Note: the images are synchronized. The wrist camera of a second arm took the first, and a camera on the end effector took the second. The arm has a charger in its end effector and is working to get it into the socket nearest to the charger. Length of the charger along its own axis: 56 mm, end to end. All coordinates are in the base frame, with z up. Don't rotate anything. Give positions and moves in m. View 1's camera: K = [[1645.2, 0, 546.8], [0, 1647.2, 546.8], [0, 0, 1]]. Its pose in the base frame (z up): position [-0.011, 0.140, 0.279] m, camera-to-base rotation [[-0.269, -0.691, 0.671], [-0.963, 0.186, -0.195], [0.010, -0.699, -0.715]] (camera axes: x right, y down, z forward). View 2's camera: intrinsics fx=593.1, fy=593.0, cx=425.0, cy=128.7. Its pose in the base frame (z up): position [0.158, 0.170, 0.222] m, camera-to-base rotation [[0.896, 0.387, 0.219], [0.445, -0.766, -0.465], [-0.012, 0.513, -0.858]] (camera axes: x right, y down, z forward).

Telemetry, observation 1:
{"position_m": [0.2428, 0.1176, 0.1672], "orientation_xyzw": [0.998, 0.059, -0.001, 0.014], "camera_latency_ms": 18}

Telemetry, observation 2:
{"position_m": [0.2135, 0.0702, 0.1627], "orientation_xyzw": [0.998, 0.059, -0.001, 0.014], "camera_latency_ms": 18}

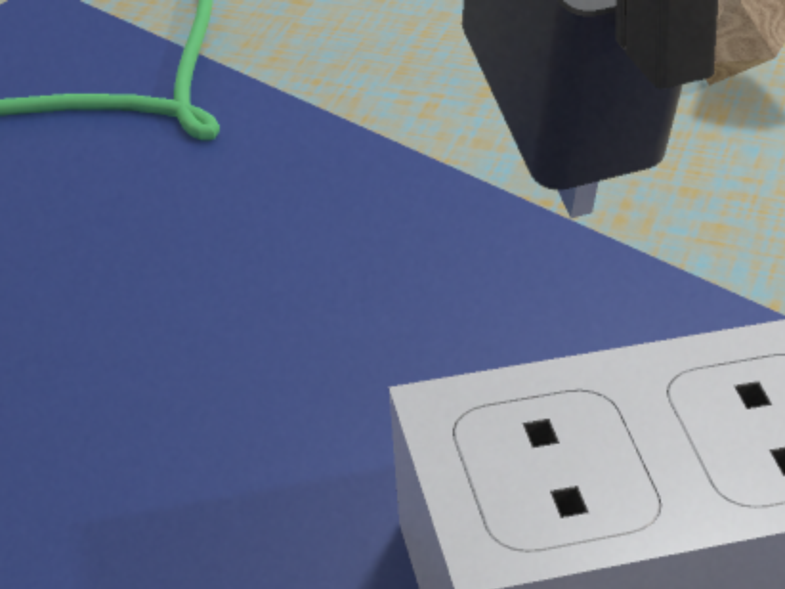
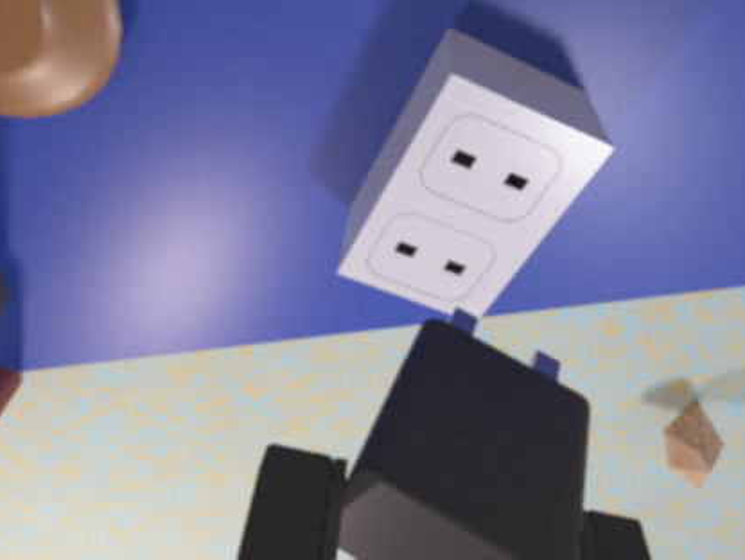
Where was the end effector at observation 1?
[0.2428, 0.1176, 0.1672]
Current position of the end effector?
[0.2135, 0.0702, 0.1627]
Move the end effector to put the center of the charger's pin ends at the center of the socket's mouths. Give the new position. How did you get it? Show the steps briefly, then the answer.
Now at [0.2135, 0.0702, 0.1627]
Move by [0.0050, -0.0031, -0.0793]
x: 0.2135 + 0.0050 = 0.2185
y: 0.0702 - 0.0031 = 0.0671
z: 0.1627 - 0.0793 = 0.0834
Answer: [0.2185, 0.0671, 0.0834]
